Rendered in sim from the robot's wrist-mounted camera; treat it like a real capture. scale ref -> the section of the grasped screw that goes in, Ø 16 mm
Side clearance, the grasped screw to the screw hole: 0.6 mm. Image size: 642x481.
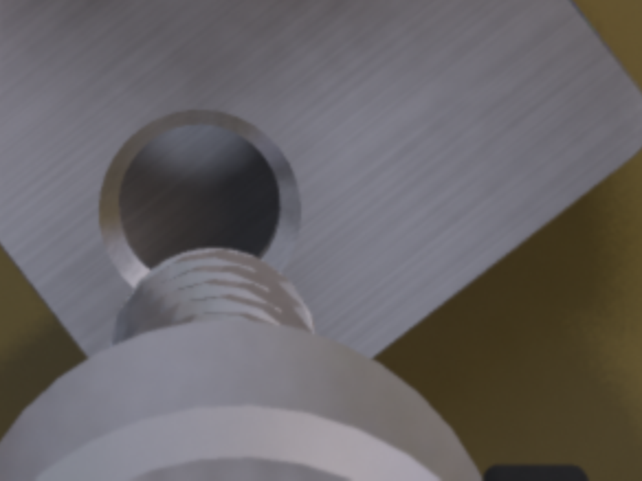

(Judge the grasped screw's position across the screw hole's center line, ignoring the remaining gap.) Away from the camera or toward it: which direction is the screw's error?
Toward the camera.
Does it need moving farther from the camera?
Yes.
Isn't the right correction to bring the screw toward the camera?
No
